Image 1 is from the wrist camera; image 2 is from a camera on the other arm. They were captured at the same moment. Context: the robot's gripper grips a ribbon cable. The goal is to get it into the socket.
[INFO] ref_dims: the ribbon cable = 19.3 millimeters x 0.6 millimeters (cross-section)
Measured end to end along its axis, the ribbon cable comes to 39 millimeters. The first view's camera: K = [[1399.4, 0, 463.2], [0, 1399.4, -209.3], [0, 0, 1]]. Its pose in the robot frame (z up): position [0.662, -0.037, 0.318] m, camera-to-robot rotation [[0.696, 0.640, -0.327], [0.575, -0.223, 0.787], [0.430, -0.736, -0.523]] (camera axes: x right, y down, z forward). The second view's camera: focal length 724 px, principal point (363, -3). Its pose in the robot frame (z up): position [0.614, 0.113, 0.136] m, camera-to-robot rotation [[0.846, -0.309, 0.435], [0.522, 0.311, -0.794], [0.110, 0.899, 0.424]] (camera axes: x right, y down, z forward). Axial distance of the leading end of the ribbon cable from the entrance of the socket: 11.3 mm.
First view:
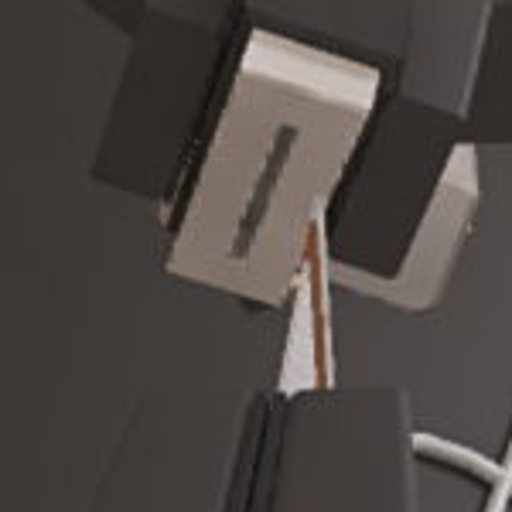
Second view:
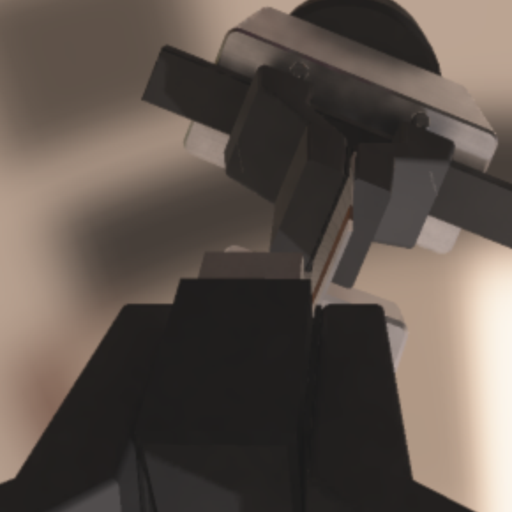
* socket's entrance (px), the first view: (261, 197)
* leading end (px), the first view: (324, 299)
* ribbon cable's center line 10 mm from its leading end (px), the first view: (312, 374)
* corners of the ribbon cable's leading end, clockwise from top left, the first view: (315, 197), (322, 197), (334, 397), (327, 398)
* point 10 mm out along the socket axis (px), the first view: (233, 289)
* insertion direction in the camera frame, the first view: [0.12, -0.55, 0.83]
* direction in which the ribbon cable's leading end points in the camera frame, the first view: [0.00, -0.22, 0.98]
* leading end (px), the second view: (325, 289)
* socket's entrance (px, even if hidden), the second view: (262, 335)
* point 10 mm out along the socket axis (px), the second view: (272, 274)
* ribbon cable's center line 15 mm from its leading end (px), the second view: (330, 246)
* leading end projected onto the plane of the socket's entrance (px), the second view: (320, 358)
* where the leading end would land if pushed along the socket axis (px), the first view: (349, 194)
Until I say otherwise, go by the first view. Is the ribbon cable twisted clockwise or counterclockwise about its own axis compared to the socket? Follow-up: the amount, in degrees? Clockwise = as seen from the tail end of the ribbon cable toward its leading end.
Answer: 22° counterclockwise
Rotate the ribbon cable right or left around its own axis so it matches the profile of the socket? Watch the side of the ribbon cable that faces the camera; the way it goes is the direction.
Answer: right
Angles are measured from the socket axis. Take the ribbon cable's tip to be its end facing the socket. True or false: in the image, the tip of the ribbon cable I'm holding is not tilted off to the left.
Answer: False
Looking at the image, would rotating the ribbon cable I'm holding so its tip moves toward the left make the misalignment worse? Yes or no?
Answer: Yes
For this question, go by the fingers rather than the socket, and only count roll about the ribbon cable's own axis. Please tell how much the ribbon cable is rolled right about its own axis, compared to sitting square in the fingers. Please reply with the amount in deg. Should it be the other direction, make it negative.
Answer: 0
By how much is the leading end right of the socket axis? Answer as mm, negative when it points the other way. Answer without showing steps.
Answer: 7.8
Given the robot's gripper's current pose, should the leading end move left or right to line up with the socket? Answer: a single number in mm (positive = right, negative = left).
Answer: -7.8
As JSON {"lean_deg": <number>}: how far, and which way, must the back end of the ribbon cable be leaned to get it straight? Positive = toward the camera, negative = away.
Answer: {"lean_deg": -22}
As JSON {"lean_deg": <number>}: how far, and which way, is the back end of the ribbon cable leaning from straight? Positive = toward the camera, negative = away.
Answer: {"lean_deg": 22}
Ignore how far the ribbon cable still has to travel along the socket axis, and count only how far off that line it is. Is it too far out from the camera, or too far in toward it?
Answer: Too far in toward the camera, 3.6 mm.
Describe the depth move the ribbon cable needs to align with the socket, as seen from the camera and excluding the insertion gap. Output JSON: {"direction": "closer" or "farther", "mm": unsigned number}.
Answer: {"direction": "farther", "mm": 3.6}
